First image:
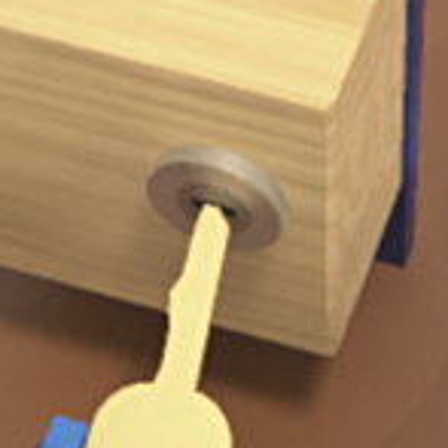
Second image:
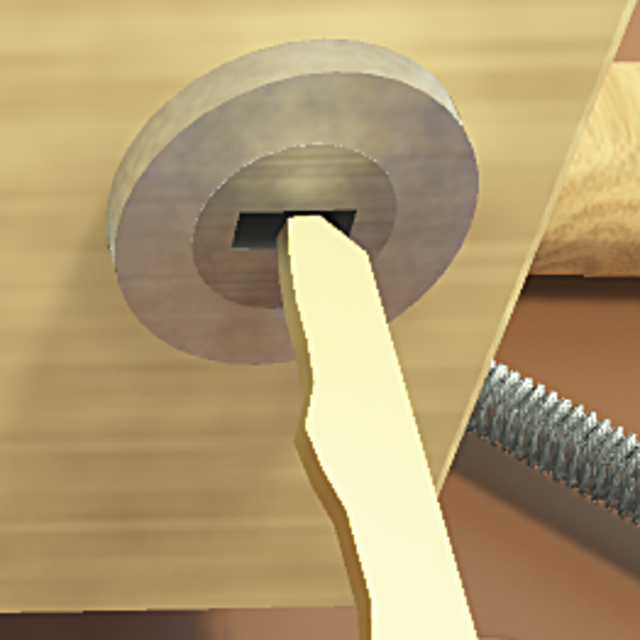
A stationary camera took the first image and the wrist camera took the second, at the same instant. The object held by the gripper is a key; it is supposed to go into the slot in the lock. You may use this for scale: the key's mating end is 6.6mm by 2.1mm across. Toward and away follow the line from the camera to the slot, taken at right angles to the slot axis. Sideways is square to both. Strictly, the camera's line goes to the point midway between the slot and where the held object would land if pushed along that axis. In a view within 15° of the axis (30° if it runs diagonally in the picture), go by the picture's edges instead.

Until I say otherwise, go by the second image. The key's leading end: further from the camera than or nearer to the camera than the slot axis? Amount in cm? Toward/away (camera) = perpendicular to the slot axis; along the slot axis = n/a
0.06 cm nearer
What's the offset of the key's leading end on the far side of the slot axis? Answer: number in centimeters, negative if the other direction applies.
-0.06
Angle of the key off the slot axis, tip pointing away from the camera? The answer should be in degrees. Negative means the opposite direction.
-20
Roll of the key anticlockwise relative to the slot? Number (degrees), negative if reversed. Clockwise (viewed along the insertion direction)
-2
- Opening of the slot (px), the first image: (213, 207)
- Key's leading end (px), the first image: (212, 208)
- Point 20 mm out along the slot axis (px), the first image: (168, 311)
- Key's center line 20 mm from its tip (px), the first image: (185, 332)
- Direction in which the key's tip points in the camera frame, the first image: [0.19, -0.93, 0.33]
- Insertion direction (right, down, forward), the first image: [0.31, -0.74, 0.60]
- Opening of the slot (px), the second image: (293, 229)
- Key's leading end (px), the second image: (297, 226)
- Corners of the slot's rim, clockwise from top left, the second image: (239, 212), (357, 209), (345, 246), (230, 249)
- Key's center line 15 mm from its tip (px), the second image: (355, 438)
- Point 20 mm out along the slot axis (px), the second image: (366, 449)
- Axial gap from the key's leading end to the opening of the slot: 0.06 cm
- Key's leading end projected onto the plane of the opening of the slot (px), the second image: (295, 220)
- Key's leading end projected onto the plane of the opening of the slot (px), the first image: (213, 205)
